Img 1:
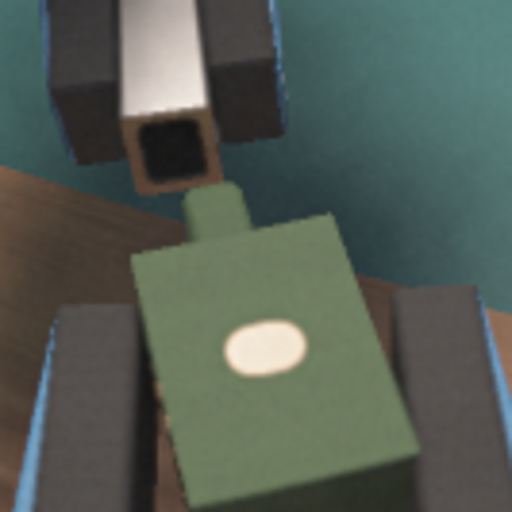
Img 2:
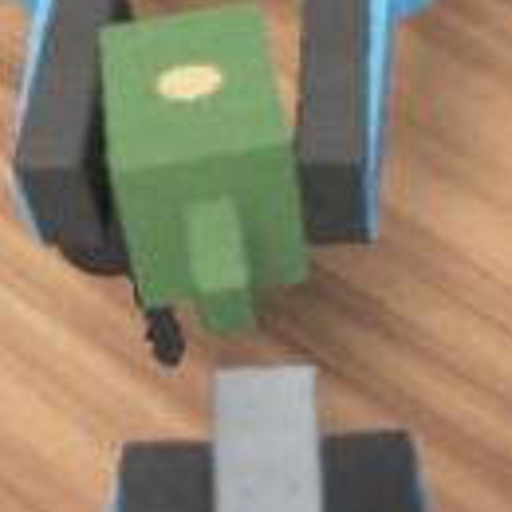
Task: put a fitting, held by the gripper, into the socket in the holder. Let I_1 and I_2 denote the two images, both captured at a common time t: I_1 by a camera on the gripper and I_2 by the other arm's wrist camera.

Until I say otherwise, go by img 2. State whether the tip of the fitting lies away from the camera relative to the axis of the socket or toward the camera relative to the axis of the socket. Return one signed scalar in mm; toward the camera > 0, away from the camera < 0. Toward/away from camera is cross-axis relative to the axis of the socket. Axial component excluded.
+0.8
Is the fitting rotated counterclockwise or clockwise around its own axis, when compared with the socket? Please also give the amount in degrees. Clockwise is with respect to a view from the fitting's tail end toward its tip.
Clockwise, 2.8°
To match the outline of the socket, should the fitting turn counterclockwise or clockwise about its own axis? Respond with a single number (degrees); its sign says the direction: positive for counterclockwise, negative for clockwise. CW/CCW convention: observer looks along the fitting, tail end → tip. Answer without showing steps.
+2.8
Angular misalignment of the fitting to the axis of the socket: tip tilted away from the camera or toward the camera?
Toward
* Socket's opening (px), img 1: (172, 151)
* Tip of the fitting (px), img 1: (211, 207)
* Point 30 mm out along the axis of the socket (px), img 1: (195, 393)
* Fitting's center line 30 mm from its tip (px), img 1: (294, 485)
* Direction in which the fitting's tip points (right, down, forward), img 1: [-0.29, -0.61, 0.74]
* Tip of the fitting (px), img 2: (227, 311)
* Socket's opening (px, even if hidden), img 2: (266, 403)
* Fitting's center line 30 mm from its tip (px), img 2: (195, 108)
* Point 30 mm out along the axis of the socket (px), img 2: (259, 153)
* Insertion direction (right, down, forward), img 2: [0.05, 0.68, -0.73]
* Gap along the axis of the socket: 9.4 mm
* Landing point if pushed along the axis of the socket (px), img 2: (228, 398)
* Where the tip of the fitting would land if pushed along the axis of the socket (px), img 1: (203, 140)
